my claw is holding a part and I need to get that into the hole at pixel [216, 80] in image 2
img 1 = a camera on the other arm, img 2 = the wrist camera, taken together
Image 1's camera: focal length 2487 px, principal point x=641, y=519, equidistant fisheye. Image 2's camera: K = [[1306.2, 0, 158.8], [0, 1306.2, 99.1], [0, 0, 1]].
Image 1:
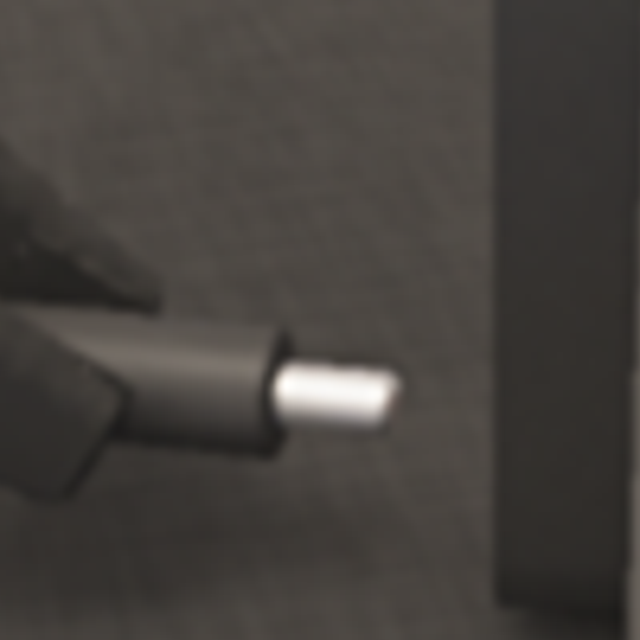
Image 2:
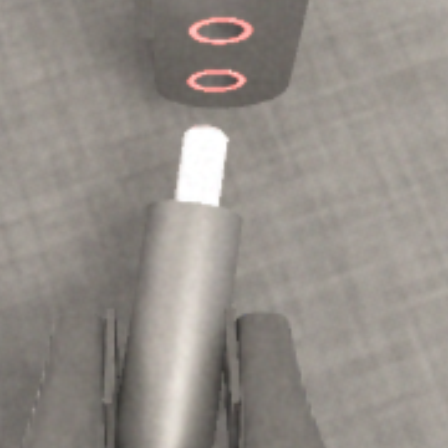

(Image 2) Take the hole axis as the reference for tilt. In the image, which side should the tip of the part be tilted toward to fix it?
Left
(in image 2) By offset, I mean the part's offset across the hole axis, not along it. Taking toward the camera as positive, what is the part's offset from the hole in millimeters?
6.8 mm
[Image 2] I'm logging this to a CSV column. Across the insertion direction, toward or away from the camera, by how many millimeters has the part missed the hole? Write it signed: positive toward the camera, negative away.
6.8
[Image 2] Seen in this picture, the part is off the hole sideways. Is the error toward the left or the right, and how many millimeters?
Toward the left, 1.4 mm
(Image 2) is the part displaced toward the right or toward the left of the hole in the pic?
toward the left
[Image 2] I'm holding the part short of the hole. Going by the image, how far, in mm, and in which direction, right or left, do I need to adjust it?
1.4 mm, right
